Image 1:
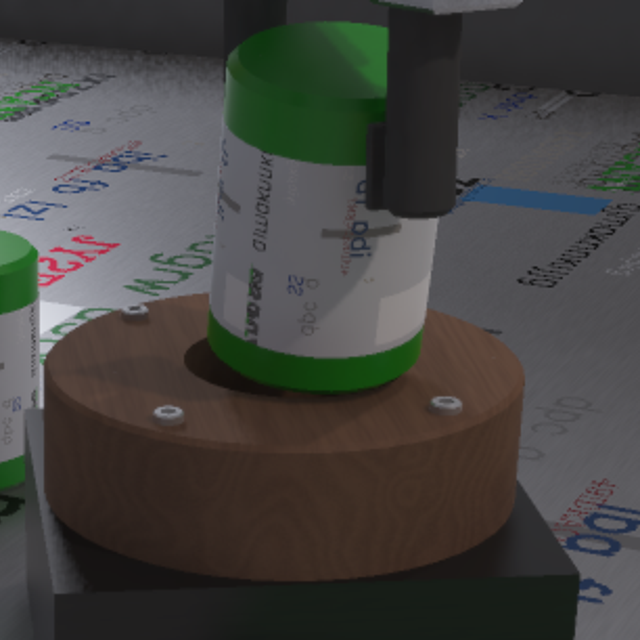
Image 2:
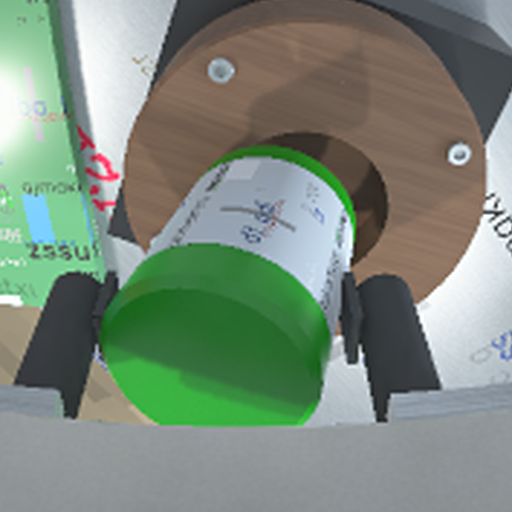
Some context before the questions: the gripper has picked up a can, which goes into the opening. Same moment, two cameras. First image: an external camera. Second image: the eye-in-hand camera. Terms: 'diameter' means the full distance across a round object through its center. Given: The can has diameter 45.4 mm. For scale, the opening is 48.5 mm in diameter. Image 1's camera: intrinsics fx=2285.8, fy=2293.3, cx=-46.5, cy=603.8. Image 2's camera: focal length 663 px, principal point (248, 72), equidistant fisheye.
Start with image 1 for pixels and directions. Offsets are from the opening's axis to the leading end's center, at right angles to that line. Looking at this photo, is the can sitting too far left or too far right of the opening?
It's sitting too far right.
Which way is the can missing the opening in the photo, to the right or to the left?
It's missing it to the right.
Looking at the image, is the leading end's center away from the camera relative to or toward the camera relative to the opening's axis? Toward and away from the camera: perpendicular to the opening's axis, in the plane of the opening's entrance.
toward
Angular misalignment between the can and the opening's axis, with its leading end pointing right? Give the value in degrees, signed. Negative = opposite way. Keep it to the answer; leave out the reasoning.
-3
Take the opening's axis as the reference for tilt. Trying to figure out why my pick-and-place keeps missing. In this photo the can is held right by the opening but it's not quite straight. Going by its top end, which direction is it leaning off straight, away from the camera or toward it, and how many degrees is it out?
Toward the camera, 9°
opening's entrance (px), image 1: (295, 359)
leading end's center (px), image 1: (312, 347)
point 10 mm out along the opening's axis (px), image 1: (296, 315)
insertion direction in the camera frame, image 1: [0.03, 0.90, 0.43]
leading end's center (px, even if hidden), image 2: (273, 219)
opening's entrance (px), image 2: (302, 210)
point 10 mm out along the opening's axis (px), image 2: (301, 229)
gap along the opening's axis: 5.3 mm
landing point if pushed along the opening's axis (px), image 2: (274, 209)
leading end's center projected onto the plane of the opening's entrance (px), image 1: (311, 370)
